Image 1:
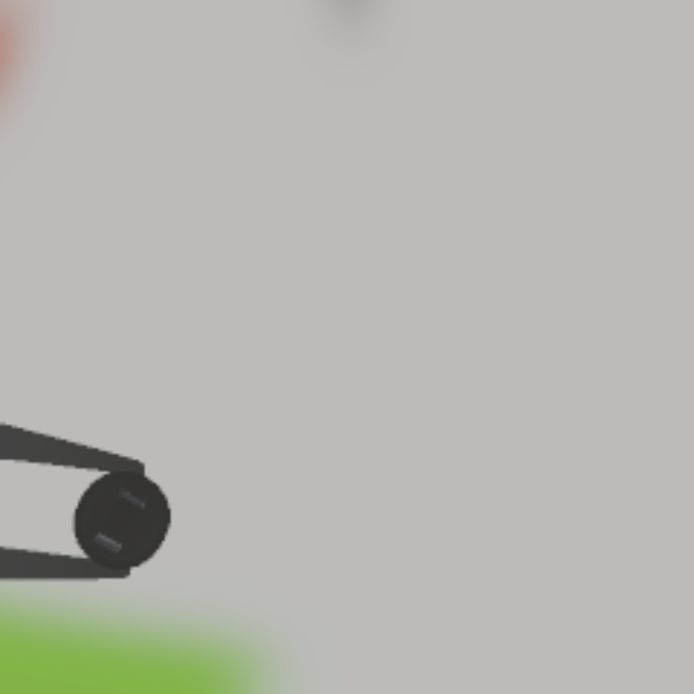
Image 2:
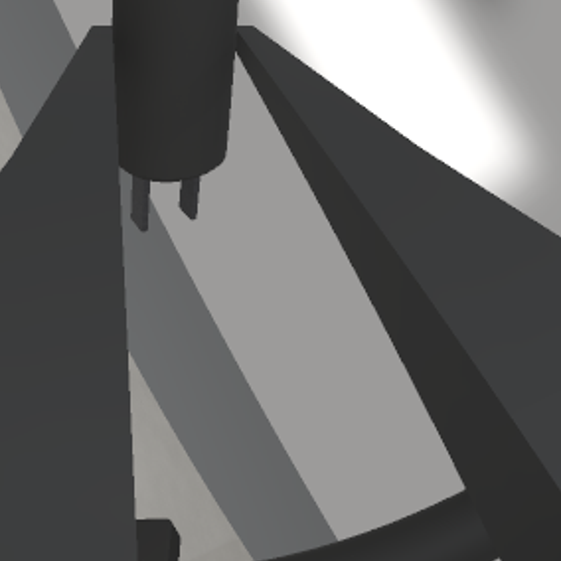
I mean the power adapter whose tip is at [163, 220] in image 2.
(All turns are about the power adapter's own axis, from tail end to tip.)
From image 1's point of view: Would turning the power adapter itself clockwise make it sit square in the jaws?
No

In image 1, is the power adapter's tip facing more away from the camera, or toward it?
Toward

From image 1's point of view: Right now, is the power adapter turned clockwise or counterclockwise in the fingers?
Clockwise

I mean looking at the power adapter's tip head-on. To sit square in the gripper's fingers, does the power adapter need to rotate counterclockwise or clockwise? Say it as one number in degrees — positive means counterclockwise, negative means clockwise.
21

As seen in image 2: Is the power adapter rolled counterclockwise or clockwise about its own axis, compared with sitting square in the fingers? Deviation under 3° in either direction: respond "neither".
Counterclockwise
